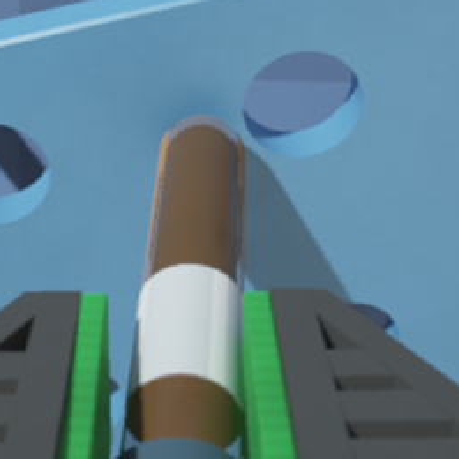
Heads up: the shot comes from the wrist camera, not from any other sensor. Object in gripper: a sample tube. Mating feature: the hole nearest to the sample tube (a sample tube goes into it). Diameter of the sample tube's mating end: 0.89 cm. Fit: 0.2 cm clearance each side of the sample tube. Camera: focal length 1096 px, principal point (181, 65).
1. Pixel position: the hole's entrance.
(302, 105)

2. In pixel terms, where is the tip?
(202, 148)

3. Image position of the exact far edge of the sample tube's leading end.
(211, 179)

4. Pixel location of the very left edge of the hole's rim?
(244, 120)

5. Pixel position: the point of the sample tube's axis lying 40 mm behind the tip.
(181, 443)

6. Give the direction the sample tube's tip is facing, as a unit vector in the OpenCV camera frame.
[0.06, -0.47, 0.88]

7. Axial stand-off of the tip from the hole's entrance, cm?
0.2 cm

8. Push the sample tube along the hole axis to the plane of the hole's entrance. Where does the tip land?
(200, 137)

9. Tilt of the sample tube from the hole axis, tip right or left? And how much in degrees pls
Right, 8°

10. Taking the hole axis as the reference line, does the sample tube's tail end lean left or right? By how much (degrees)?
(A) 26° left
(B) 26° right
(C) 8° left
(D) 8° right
C

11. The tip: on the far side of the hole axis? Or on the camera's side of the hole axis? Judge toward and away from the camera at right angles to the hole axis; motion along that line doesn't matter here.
Far side

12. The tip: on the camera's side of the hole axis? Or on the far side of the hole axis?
Far side

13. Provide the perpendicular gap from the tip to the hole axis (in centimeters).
1.1 cm
